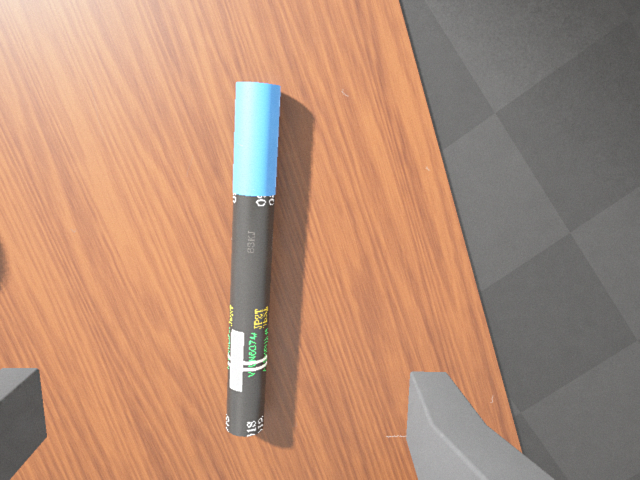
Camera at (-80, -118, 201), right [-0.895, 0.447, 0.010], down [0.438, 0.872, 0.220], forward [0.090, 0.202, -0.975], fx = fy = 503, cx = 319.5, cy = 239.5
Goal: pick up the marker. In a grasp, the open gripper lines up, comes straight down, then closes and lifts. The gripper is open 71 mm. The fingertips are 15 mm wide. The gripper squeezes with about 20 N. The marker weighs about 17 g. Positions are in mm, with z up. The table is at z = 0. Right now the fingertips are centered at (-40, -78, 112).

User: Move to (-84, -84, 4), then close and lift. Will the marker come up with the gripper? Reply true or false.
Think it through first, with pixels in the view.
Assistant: Open fingertips: (273, 197) and (454, 200)
Their height above the table: 4 mm
Way in: a finger hits the marker at (251, 195).
Answer: false

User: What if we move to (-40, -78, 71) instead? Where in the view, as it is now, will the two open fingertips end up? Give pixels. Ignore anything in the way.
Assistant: (121, 323) and (381, 326)

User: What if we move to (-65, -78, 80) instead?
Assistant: (193, 295) and (474, 298)
